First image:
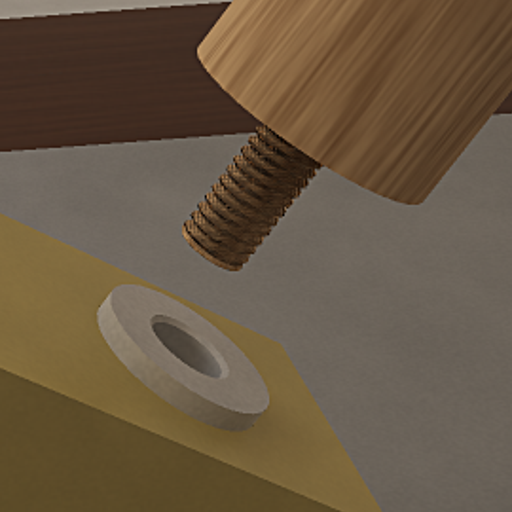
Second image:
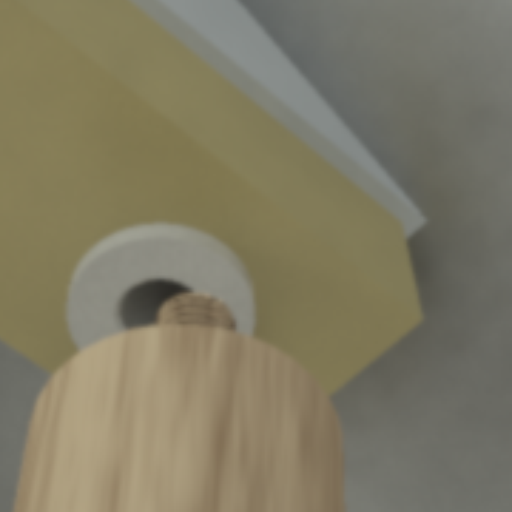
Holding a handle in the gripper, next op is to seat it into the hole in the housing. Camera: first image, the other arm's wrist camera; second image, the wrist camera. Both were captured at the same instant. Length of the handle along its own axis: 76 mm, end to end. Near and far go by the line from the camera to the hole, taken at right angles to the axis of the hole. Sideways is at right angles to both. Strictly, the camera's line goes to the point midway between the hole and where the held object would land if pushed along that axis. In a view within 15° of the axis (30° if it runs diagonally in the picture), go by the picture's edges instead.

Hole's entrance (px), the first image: (189, 346)
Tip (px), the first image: (210, 248)
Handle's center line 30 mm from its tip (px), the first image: (350, 68)
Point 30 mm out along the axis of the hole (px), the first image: (330, 168)
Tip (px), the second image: (195, 323)
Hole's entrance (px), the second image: (161, 316)
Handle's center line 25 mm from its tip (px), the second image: (184, 471)
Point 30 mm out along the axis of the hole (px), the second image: (149, 480)
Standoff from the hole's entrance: 10.6 mm
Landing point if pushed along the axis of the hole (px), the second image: (197, 272)
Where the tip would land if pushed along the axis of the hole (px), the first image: (165, 307)

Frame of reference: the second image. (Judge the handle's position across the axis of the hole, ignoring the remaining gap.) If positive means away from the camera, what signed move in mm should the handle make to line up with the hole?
+7.3 mm

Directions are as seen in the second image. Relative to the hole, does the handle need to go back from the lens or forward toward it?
Back from the lens, 7.3 mm.

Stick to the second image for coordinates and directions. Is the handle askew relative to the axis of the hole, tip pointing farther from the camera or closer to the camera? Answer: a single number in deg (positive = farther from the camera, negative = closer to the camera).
-1
